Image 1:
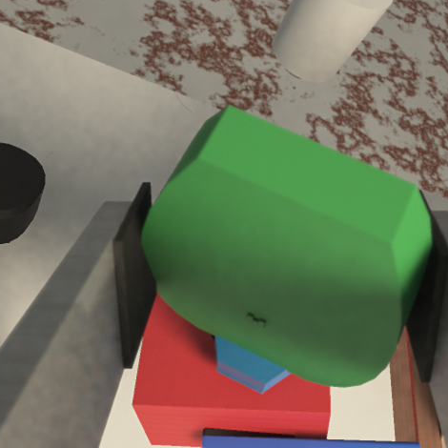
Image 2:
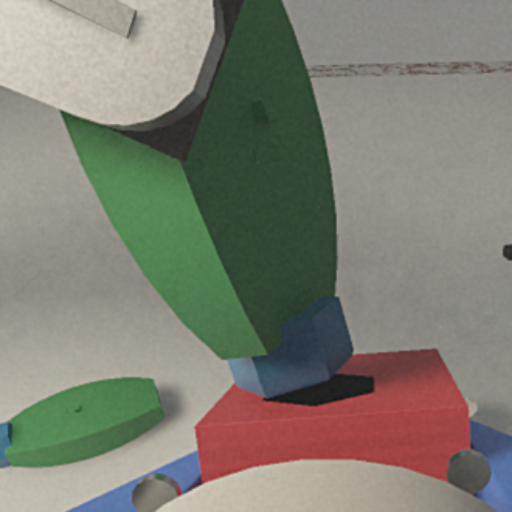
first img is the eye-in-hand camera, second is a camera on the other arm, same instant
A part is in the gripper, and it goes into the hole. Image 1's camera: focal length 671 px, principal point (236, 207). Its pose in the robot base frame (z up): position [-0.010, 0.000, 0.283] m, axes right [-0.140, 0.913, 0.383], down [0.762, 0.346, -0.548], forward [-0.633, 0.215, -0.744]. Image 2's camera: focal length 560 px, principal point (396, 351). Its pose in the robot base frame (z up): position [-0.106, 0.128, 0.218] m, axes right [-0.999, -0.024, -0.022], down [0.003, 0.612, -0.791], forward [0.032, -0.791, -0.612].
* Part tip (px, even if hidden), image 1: (256, 345)
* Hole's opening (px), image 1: (258, 335)
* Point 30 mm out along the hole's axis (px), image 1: (254, 270)
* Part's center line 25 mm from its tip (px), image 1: (266, 312)
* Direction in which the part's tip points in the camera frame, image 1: [-0.05, 0.45, 0.89]
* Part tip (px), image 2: (297, 371)
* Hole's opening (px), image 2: (321, 388)
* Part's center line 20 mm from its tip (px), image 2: (263, 267)
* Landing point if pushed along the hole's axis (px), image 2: (298, 389)
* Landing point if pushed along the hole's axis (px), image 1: (257, 351)
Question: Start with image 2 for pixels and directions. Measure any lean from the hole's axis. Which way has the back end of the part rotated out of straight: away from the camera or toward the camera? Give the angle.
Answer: Toward the camera, 5°
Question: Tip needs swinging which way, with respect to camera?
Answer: Toward the camera.
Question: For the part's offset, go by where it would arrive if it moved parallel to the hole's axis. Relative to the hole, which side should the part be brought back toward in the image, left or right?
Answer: Right
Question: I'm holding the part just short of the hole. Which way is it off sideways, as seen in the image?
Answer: Left.
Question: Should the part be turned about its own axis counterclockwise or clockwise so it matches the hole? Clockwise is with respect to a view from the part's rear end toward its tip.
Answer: Counterclockwise
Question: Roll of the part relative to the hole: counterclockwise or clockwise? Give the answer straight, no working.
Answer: Clockwise
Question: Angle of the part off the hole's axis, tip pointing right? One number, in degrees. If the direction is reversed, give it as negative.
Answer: 11
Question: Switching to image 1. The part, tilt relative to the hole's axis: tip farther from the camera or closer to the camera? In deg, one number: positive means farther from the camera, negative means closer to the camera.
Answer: 11
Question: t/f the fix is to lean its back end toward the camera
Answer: false
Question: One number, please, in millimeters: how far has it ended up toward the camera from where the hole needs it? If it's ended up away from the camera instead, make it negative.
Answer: +4 mm
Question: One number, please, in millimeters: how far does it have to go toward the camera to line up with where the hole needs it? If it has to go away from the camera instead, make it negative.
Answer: -4 mm
